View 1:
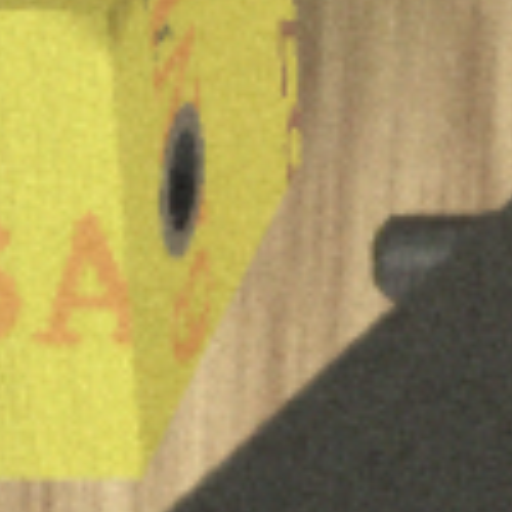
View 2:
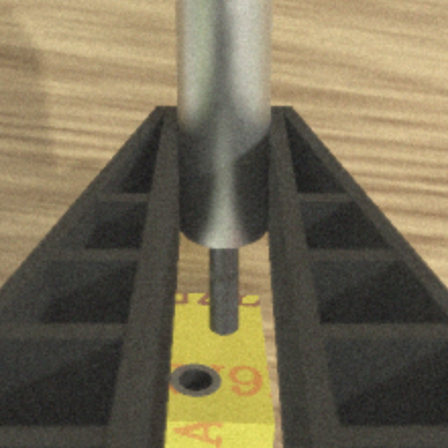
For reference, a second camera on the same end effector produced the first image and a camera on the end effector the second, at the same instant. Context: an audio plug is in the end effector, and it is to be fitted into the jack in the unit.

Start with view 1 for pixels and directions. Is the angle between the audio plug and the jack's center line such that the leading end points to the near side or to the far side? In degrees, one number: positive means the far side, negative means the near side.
4
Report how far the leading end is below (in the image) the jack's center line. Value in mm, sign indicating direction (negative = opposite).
3
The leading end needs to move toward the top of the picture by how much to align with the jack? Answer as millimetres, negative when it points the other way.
3
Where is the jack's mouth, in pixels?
(182, 180)
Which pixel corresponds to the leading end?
(379, 258)
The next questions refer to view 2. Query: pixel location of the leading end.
(223, 329)
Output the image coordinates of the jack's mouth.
(195, 380)
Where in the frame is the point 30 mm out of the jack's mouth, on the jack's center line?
(211, 151)
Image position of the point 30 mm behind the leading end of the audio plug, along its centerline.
(223, 90)
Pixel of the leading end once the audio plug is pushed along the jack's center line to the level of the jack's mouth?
(219, 386)
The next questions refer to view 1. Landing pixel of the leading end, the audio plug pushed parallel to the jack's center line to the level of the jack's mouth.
(179, 255)
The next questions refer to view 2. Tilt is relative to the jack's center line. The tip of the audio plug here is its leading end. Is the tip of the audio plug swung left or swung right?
It's swung right.
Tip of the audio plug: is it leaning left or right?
Right.
